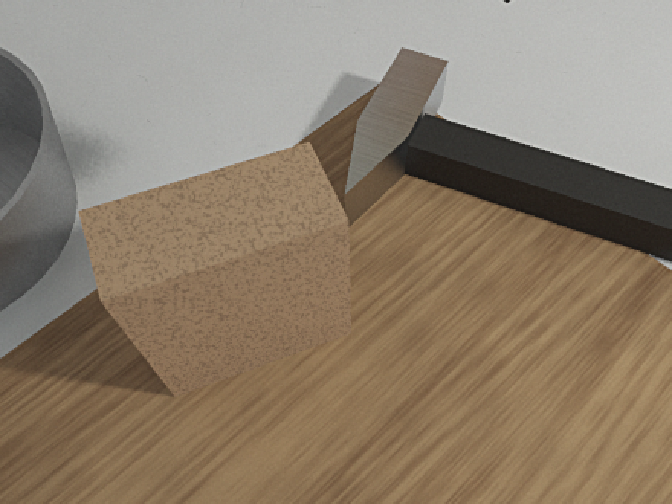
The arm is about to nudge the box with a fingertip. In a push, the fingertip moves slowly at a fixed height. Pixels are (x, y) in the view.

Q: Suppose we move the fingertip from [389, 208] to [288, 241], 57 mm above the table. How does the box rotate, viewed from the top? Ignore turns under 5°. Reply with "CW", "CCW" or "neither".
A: neither

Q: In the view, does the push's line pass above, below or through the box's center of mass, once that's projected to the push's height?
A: Through it

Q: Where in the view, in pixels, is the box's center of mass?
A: [235, 281]
